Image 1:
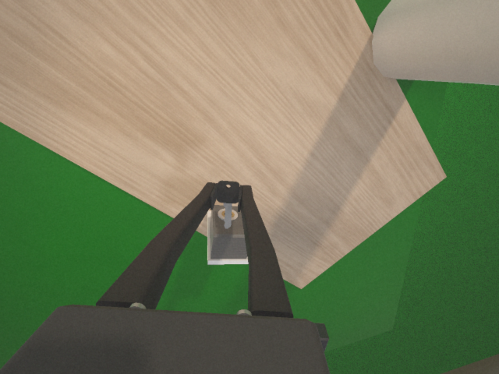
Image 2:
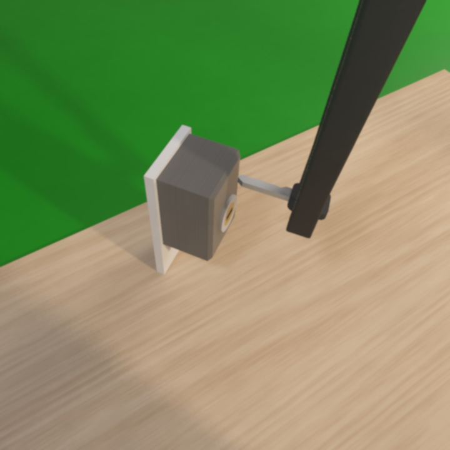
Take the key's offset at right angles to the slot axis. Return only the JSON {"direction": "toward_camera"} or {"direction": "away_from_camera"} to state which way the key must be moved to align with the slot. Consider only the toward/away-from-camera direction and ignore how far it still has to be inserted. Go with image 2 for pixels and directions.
{"direction": "away_from_camera"}
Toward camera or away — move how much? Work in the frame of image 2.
16.5 mm away from the camera.
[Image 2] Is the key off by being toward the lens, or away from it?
Toward the lens, 16.5 mm.
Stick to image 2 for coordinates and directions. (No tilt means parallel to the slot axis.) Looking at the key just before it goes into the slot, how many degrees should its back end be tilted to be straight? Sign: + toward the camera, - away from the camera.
+7°
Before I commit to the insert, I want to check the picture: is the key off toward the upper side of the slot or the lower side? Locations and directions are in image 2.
It's off toward the upper side in the picture.
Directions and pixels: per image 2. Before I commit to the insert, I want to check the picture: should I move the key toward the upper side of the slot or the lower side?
Move it toward the lower side in the picture.
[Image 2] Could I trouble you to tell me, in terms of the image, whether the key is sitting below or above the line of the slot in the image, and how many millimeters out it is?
Above, 18.5 mm
